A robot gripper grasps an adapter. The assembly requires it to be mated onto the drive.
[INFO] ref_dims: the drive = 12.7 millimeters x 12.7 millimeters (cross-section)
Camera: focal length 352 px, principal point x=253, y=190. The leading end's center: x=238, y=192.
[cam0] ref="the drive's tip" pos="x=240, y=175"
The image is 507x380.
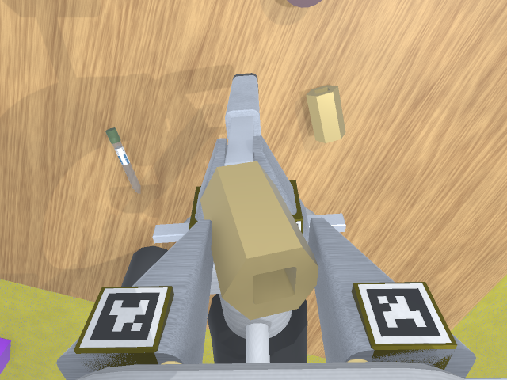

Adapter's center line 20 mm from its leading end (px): x=250, y=223
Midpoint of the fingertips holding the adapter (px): x=261, y=233
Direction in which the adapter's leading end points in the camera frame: [-0.25, -0.55, 0.80]
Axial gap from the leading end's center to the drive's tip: 15.7 mm
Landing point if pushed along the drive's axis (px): x=240, y=174
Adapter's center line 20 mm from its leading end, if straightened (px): x=237, y=221
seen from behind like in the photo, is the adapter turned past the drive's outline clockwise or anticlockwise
clockwise
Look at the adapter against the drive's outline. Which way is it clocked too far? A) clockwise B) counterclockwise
A
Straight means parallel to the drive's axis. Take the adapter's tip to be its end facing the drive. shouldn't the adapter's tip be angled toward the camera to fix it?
no
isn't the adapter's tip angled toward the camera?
yes
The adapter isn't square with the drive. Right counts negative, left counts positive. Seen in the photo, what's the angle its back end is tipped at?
-14°
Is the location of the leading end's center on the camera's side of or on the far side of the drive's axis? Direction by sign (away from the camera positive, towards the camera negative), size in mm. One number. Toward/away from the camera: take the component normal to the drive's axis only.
-0.2
